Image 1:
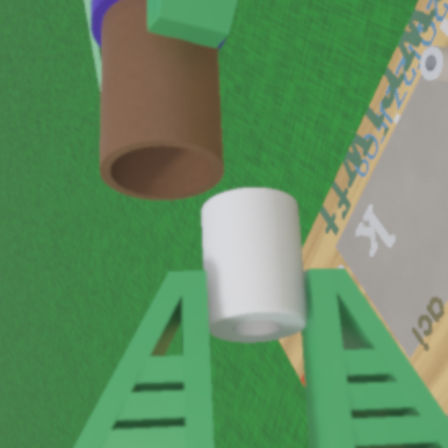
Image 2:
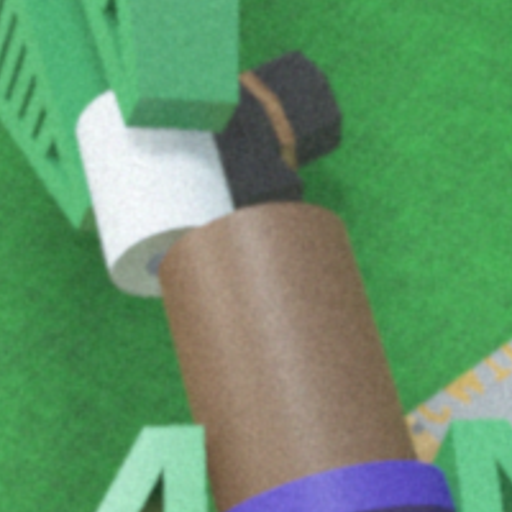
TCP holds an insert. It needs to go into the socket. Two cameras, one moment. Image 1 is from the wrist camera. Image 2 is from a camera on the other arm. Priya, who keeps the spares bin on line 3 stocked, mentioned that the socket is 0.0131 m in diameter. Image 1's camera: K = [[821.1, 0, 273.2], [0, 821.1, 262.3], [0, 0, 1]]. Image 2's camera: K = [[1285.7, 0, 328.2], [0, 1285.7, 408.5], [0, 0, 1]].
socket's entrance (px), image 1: (162, 172)
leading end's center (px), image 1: (249, 210)
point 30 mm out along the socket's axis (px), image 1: (166, 407)
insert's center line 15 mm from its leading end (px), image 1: (257, 325)
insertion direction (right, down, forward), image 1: [-0.07, -0.92, 0.38]
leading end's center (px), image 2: (177, 261)
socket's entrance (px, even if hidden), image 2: (253, 257)
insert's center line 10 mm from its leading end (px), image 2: (153, 167)
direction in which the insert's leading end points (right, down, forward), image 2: [0.26, 0.90, -0.35]
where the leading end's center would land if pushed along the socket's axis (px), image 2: (193, 323)
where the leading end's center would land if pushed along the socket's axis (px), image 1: (247, 166)

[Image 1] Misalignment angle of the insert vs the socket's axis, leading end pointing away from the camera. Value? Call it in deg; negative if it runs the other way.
0

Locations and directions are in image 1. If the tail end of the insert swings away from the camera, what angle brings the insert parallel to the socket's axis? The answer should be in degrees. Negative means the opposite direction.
0

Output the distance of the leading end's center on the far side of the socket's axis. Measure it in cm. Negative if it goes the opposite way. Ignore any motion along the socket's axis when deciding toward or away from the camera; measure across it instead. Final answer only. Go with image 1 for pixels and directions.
-0.08

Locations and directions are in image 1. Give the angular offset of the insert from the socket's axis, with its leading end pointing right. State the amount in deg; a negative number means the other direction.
0

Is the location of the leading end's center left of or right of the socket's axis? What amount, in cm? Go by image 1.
right, 1.07 cm
